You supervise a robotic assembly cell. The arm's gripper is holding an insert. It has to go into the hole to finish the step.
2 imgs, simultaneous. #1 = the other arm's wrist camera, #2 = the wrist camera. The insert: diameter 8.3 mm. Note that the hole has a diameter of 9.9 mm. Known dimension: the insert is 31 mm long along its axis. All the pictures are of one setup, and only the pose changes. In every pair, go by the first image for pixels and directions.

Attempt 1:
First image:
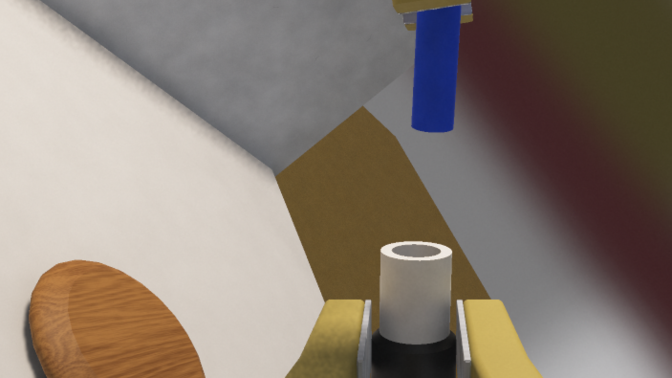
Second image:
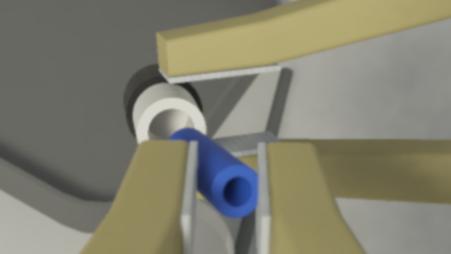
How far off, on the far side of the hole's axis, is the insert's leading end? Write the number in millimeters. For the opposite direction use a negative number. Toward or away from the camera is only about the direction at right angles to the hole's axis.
-1

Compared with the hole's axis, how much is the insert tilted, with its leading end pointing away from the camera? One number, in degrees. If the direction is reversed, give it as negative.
9

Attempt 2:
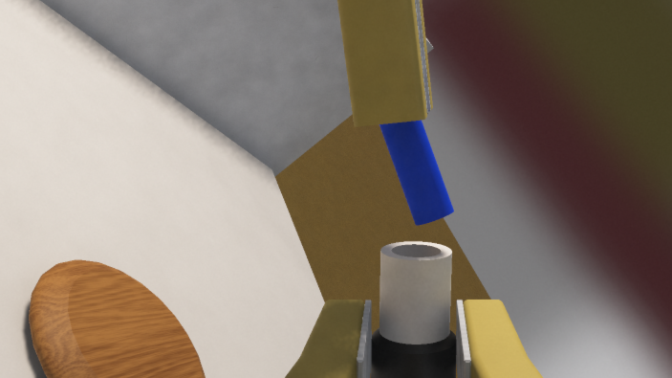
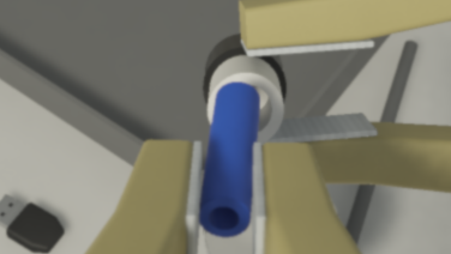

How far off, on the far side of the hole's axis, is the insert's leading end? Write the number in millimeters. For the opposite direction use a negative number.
1

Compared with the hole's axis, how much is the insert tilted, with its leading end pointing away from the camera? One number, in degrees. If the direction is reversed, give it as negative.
-5

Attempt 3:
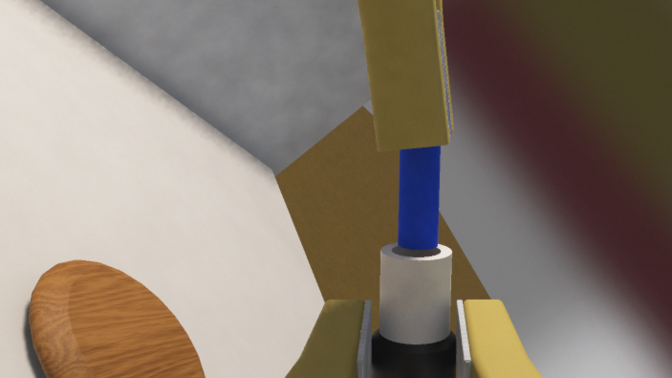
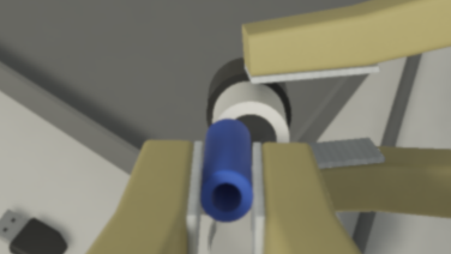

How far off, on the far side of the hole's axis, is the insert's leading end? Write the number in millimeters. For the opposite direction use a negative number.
4

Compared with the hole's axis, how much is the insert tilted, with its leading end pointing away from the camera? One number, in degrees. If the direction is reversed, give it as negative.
0

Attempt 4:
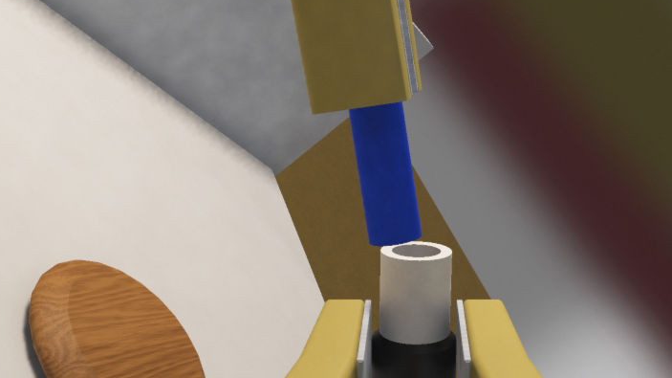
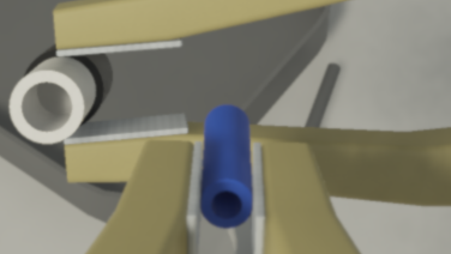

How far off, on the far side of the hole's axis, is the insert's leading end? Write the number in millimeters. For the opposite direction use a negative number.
-35

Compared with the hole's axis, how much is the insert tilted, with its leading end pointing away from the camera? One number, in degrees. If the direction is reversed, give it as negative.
0
